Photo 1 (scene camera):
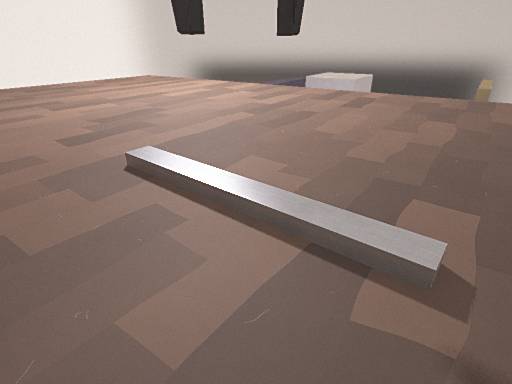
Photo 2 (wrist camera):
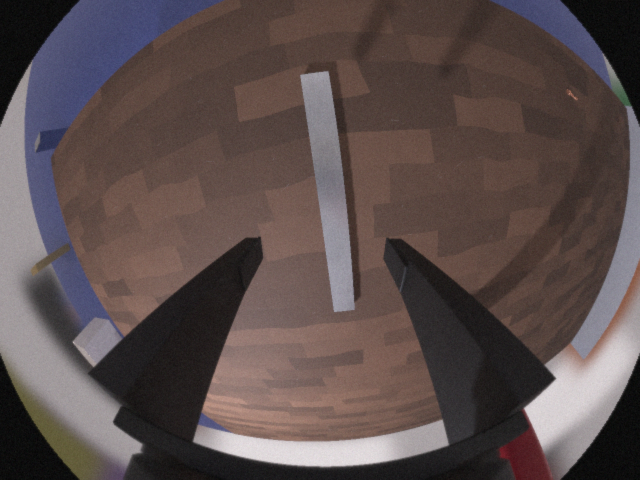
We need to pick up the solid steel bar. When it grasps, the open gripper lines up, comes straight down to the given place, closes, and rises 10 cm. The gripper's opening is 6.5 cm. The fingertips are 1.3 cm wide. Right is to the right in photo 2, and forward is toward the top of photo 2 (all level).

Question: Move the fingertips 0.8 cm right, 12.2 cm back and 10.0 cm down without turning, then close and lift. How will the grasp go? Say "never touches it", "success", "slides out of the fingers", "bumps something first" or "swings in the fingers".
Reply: swings in the fingers

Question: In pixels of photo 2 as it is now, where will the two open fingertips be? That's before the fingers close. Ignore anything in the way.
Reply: [302, 302] and [355, 302]

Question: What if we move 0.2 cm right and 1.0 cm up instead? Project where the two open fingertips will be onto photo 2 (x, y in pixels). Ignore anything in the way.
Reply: [261, 255] and [393, 256]

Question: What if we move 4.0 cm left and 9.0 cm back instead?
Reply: [232, 346] and [311, 354]

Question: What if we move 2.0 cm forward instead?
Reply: [258, 211] and [388, 212]

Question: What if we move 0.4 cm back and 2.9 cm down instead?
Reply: [274, 234] and [372, 235]
